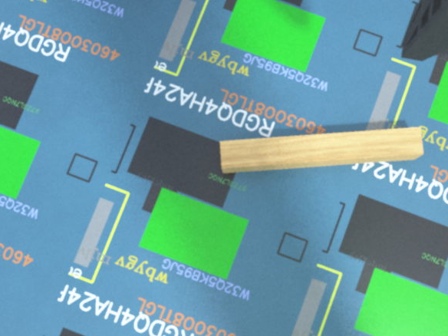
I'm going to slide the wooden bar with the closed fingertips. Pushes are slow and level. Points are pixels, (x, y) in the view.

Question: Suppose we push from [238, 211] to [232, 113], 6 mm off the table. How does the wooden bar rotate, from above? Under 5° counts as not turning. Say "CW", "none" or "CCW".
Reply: CW
